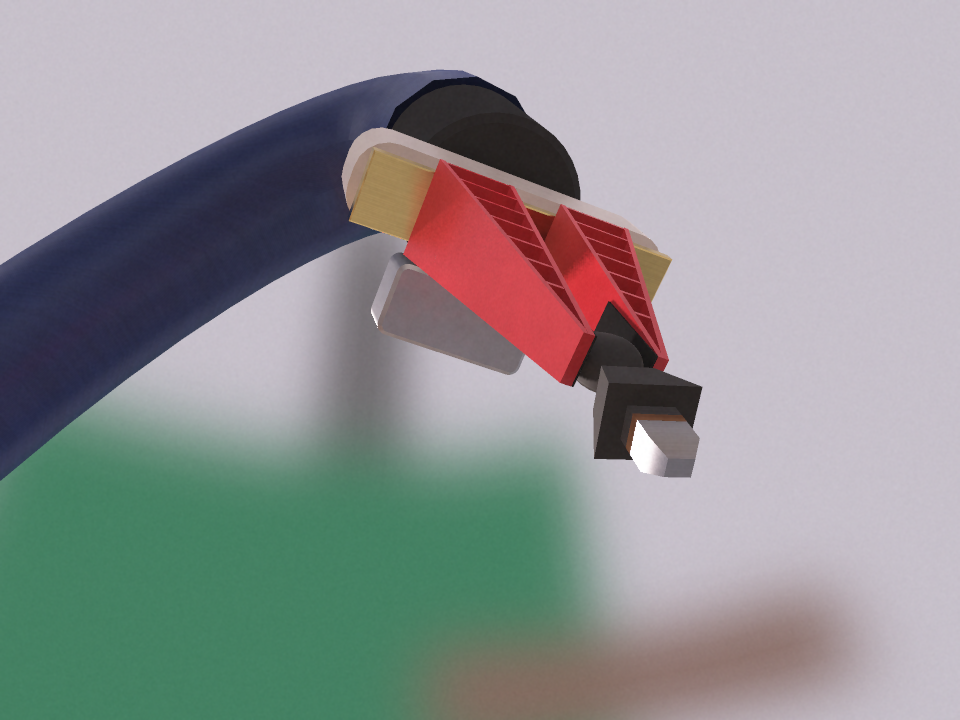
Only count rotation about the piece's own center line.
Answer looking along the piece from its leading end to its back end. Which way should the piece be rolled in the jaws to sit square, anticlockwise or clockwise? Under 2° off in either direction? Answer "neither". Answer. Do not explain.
Clockwise
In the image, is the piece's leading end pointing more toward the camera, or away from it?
Toward
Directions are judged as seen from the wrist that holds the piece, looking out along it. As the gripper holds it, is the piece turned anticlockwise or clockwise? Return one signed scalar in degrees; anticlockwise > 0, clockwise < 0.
-15
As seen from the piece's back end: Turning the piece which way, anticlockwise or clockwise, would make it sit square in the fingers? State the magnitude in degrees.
Anticlockwise, 15°
